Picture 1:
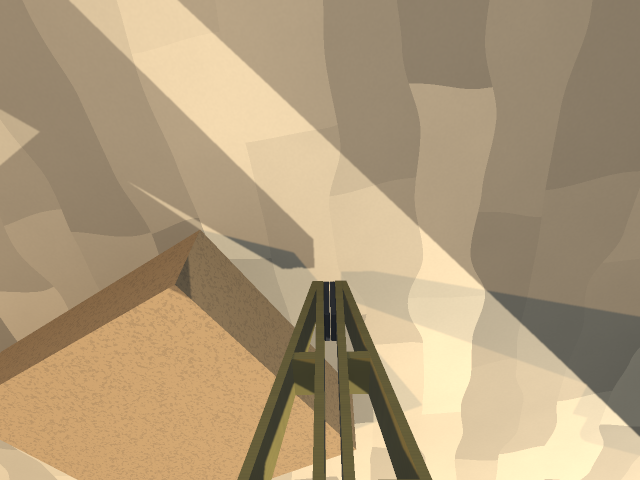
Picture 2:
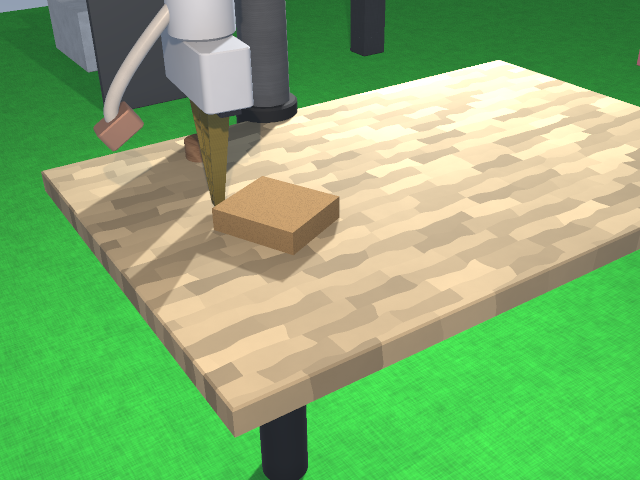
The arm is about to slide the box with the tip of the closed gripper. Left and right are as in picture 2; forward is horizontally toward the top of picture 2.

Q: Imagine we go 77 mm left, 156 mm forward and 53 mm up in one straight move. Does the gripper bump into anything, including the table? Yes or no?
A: No
